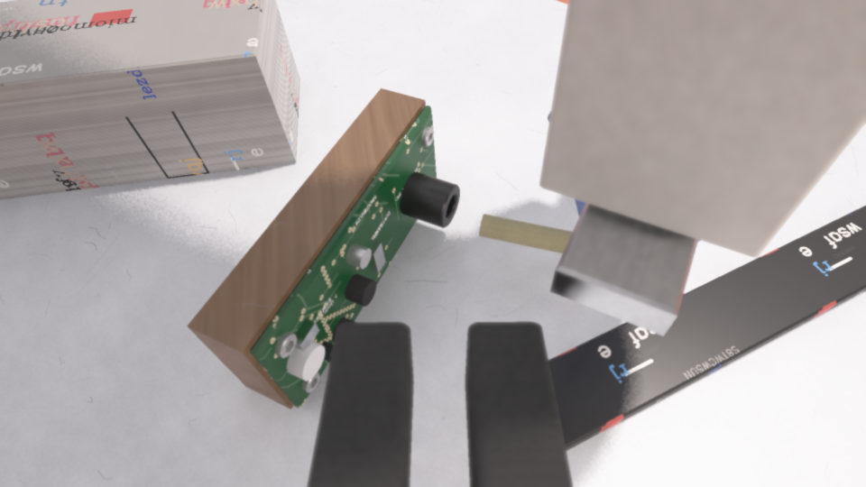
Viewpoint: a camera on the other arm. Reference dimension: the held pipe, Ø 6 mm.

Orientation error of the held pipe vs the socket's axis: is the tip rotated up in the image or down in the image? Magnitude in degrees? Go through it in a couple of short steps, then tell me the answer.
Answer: Tip at [481, 224]
20 mm back along its center line: [559, 240]
If it were straight, that would be at [556, 250]
The difference has a component of 9.5 px up in the image
At about 4.03 px/mm, that's 9.5 / 4.03 = 2.4 mm
Its rear end leans asin(2.4 / 20) = 7° that way, so its tip points down in the image
Answer: 7° down
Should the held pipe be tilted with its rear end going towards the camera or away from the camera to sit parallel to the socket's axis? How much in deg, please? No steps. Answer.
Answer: 7° towards
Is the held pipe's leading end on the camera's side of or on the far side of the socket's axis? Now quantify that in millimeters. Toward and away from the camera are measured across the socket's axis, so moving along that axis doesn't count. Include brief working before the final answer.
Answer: Tip at [481, 224], socket at [451, 206]
Gap along the axis ≈ 9.3 mm
Pushed straight in, it lands at [448, 213]
Its miss has a component of 0.6 px towards the camera
Scale that way ≈ 1.06 px/mm
Offset = 0.6 / 1.06 = 0.6 mm
Answer: 0.6 mm to the camera's side
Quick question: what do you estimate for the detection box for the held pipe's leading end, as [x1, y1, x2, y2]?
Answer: [478, 213, 484, 236]
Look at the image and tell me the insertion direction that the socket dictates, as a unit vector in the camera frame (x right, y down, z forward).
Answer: [-0.90, -0.32, 0.29]
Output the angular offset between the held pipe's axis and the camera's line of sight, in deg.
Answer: 85
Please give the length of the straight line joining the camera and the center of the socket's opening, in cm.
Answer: 13.5 cm
